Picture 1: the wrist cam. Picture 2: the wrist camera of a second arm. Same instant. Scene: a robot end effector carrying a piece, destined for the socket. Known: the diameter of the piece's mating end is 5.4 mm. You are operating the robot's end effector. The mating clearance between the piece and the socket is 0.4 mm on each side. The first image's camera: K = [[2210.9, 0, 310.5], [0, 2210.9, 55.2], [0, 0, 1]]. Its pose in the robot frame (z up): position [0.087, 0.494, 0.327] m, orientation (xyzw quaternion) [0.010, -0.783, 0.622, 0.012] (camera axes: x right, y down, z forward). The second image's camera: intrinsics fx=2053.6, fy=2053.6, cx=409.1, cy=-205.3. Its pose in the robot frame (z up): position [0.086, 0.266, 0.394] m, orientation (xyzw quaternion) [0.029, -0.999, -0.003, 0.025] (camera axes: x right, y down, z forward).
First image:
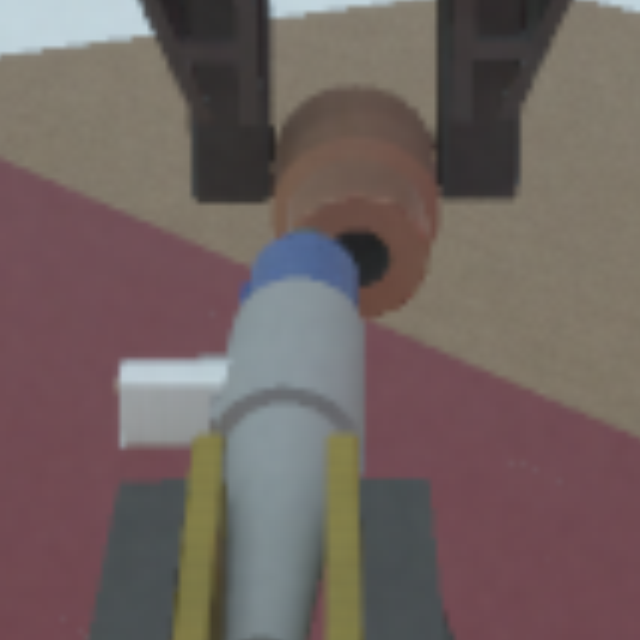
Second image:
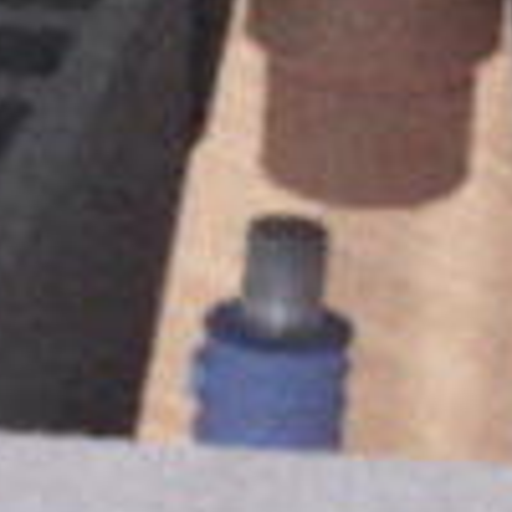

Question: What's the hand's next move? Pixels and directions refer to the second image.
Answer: Tilt the piece's back end 2.3° right and 2.7° away from the camera, pivoting on its tip. Shift the piece 4.7 mm right and 2.3 mm away from the camera. Then push it straight in.
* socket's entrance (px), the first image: (357, 259)
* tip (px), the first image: (308, 252)
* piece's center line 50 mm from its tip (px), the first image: (275, 546)
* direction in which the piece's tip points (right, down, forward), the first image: [0.05, -0.35, 0.94]
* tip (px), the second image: (289, 226)
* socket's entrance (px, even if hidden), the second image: (364, 172)
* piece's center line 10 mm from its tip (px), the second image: (274, 373)
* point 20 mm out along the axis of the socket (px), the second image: (345, 455)
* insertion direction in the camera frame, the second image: [0.07, -0.98, -0.18]
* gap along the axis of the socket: 3.0 mm
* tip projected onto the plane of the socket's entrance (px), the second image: (291, 181)
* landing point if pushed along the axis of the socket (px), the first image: (308, 237)
